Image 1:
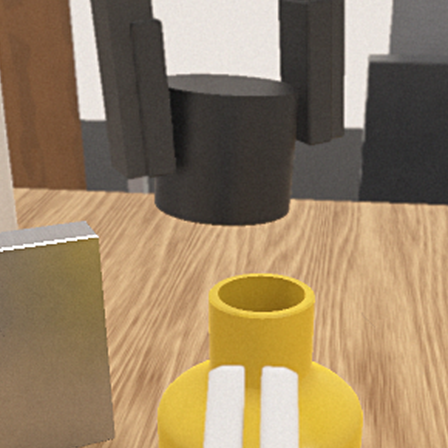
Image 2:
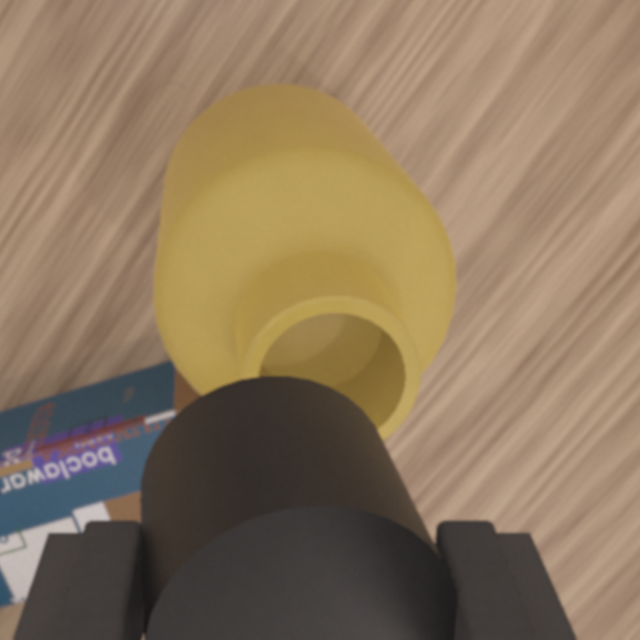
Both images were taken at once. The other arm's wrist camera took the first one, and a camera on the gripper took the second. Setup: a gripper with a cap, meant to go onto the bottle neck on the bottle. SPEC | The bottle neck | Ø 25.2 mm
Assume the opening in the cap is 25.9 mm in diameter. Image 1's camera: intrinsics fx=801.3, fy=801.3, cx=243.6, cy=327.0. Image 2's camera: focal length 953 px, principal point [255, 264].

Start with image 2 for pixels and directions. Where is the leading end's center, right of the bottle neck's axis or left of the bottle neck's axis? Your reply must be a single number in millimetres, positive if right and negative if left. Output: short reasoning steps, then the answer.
Leading end at [266, 487], bottle neck at [332, 381]
Gap along the axis ≈ 23.4 mm
Pushed straight on, it lands at [254, 392]
Its miss has a component of 78.6 px left
Scale that way ≈ 7.23 px/mm
Offset = 78.6 / 7.23 = 10.9 mm
=> -10.9

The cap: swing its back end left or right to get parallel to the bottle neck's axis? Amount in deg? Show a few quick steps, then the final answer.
Leading end at [266, 487]
20 mm back along its center line: [295, 603]
If it were straight, that would be at [281, 605]
The difference has a component of 14.1 px right
At about 10.46 px/mm, that's 14.1 / 10.46 = 1.3 mm
Its back end leans asin(1.3 / 20) = 4° that way, so its leading end points left
=> left, 4°
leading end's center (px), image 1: [222, 205]
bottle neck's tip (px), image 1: [261, 293]
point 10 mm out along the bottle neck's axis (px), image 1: [262, 253]
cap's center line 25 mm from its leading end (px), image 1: [228, 85]
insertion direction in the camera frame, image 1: [0.00, 0.89, 0.45]
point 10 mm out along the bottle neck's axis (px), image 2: [342, 417]
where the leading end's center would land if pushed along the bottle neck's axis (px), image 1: [223, 304]

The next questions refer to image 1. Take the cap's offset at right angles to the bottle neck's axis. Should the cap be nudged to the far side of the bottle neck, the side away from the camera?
Yes

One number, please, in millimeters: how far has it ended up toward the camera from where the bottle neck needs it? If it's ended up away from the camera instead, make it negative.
+6.3 mm
